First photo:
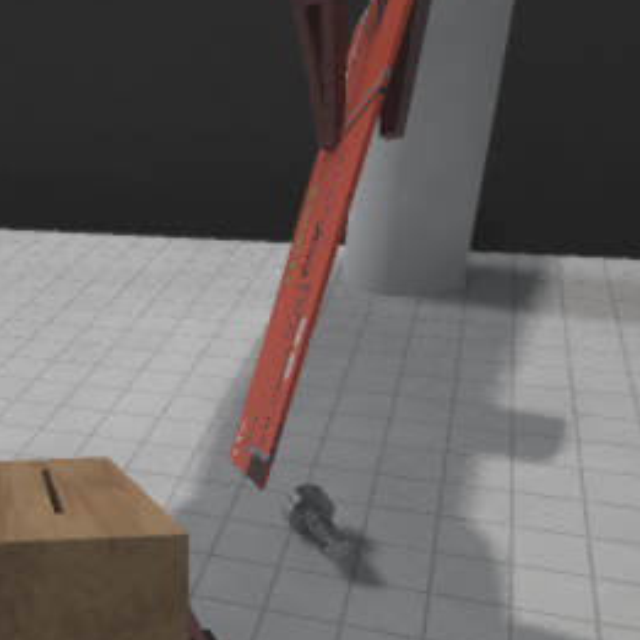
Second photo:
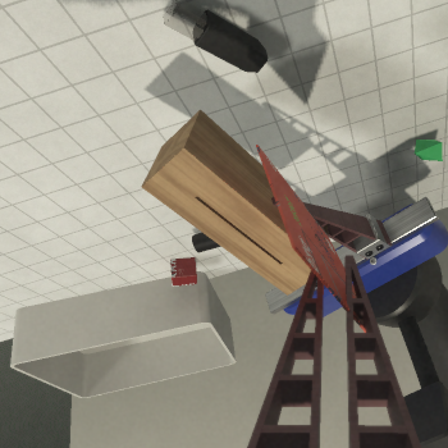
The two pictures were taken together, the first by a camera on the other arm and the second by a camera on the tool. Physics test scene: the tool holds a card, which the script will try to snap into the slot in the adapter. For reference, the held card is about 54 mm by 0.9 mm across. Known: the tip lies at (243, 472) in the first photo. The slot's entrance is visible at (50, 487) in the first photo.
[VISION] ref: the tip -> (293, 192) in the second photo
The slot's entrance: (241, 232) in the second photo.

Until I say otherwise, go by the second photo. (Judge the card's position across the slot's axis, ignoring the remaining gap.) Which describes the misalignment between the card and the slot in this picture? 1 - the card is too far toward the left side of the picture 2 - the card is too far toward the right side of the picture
2
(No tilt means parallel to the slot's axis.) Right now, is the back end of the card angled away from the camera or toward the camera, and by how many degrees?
Toward the camera, 13 degrees
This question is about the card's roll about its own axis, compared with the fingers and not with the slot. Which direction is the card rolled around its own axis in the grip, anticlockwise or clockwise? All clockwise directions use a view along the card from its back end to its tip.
anticlockwise
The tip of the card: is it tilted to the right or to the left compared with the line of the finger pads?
left
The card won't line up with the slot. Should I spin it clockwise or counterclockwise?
Spin it 9° counterclockwise.
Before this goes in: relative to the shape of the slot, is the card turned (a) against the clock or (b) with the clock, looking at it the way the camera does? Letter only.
b
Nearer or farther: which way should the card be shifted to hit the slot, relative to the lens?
Farther
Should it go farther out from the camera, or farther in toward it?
Farther out from the camera, 27.9 mm.
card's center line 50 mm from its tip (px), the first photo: (327, 188)
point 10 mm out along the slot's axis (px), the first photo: (48, 431)
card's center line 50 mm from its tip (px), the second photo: (318, 247)
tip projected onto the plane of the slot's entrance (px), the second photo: (293, 190)
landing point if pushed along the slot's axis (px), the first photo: (243, 479)
